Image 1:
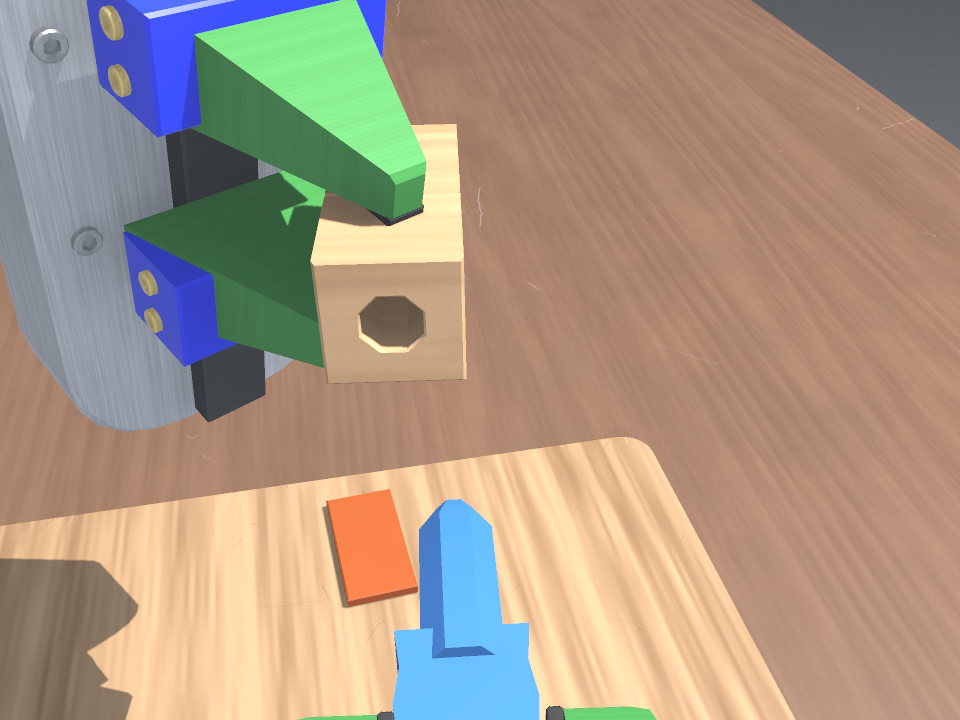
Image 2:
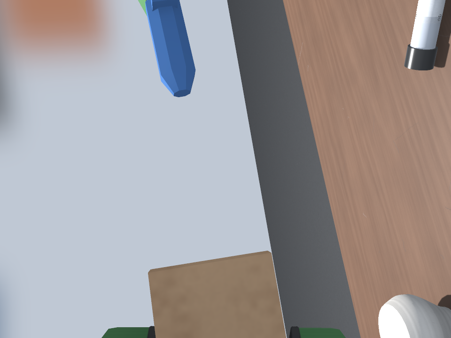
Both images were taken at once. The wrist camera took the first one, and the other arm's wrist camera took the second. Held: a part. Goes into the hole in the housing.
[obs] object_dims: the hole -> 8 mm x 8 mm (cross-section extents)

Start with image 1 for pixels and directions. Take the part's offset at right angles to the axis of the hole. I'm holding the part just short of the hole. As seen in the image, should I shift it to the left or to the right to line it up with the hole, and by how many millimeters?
To the left, 7.2 mm
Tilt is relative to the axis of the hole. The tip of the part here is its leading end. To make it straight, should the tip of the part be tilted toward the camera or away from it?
The tip should be tilted 4° toward the camera.
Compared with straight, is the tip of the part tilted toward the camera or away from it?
The tip is tilted 4° away from the camera.
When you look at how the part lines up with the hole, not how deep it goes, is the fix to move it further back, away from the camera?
No
